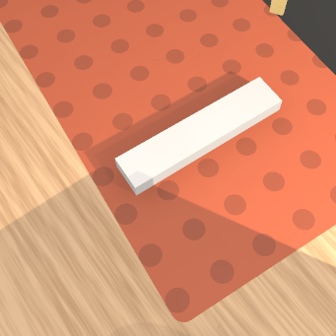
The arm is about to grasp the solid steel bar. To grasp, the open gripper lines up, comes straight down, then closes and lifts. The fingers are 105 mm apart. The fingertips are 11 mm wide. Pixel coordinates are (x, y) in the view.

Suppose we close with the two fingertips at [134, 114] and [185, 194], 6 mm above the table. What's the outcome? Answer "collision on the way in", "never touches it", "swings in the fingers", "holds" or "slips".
swings in the fingers
